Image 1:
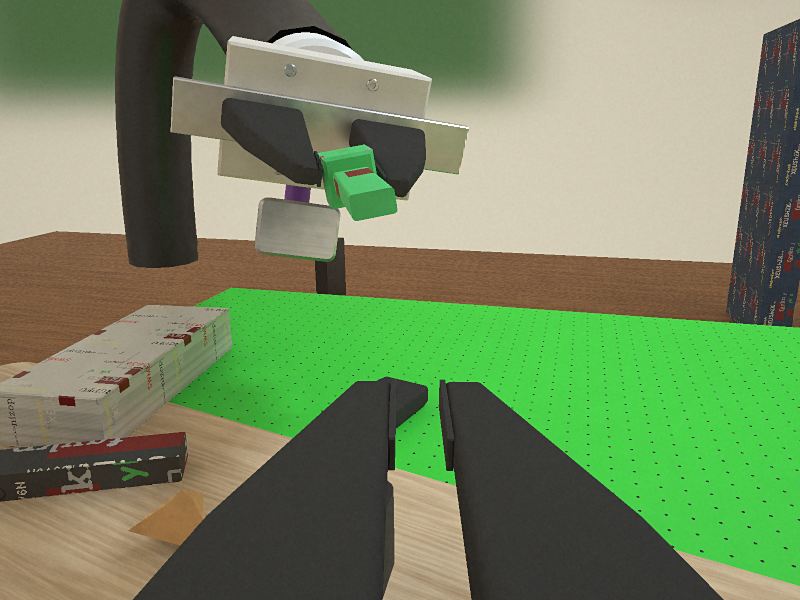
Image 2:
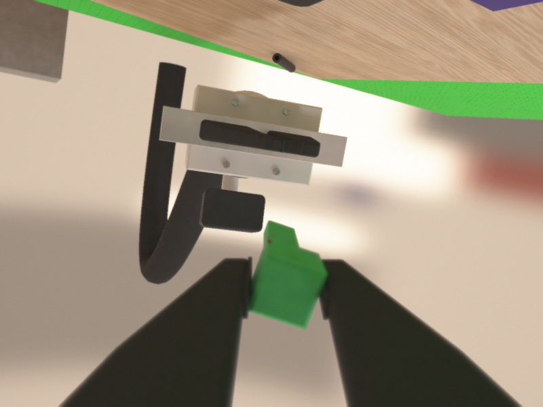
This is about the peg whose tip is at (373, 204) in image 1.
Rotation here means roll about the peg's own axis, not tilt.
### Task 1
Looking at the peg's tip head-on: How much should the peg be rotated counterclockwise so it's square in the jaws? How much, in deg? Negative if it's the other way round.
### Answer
-19
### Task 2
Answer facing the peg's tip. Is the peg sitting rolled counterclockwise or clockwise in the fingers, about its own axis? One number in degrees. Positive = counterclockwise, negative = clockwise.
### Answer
19
